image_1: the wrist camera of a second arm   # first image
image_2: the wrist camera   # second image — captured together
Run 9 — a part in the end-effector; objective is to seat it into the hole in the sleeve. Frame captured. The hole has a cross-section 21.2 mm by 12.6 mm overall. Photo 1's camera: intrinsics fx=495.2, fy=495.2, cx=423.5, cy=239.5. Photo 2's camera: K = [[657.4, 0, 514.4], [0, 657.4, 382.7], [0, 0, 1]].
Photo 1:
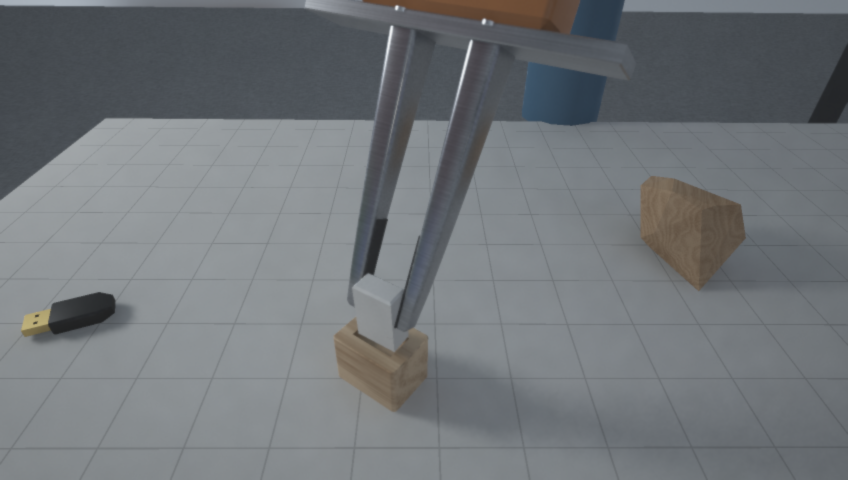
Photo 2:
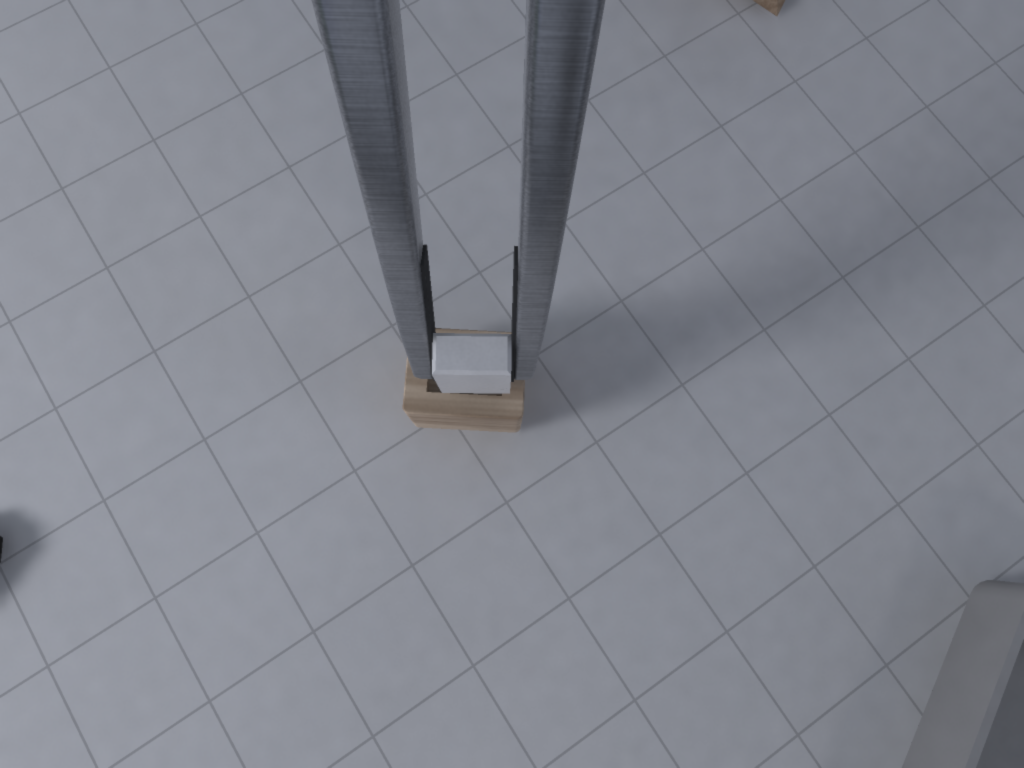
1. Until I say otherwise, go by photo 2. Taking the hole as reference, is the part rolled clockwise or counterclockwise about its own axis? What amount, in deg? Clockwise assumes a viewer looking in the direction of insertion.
3° counterclockwise
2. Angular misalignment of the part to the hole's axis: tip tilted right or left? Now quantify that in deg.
0°
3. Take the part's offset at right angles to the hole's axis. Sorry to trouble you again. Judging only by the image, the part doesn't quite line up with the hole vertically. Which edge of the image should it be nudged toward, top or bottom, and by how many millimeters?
Top, 2 mm
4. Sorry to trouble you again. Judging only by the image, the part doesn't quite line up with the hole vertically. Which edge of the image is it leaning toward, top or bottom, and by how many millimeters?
Bottom, 2 mm
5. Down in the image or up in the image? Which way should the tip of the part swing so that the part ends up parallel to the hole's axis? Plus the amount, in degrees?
2° down
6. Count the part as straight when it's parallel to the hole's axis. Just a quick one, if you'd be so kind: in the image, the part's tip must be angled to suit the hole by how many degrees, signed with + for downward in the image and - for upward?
+2°
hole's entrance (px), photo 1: (380, 336)
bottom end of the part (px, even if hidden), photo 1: (383, 336)
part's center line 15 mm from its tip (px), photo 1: (381, 311)
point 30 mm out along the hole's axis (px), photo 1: (377, 283)
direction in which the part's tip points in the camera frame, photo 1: [0.02, 0.79, 0.62]
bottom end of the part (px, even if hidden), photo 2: (476, 375)
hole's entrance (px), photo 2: (465, 372)
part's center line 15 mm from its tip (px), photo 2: (474, 364)
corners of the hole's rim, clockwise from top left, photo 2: (429, 348), (504, 352), (501, 396), (426, 391)
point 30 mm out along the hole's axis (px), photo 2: (459, 342)
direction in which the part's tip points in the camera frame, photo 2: [-0.02, 0.18, 0.98]
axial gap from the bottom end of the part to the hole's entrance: 4 mm
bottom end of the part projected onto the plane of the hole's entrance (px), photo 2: (476, 379)
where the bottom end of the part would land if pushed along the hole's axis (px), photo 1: (383, 342)
